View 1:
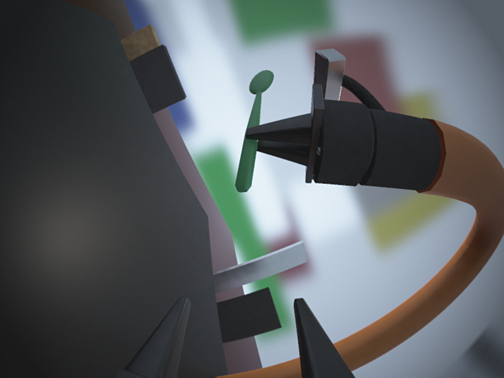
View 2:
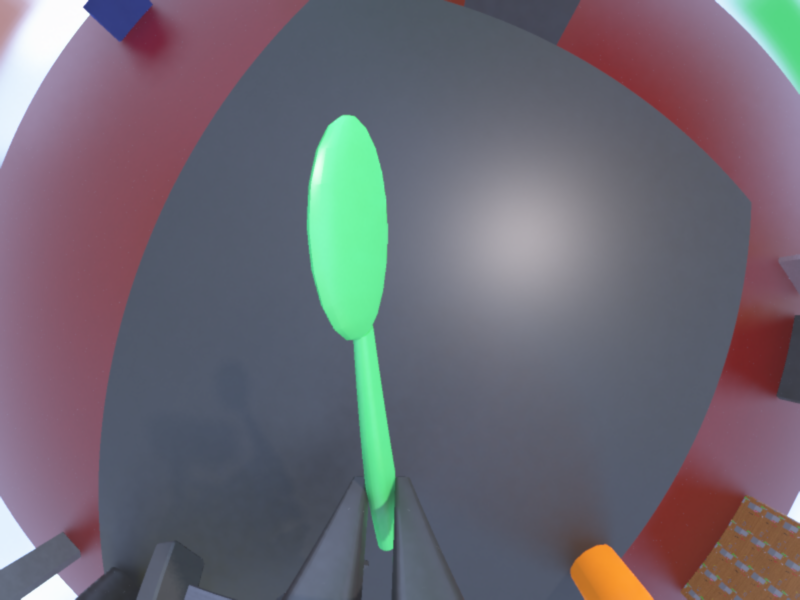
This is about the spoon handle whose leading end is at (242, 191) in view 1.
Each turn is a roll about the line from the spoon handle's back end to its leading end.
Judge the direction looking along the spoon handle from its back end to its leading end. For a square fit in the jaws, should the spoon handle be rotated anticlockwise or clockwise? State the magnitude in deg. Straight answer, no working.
19° anticlockwise
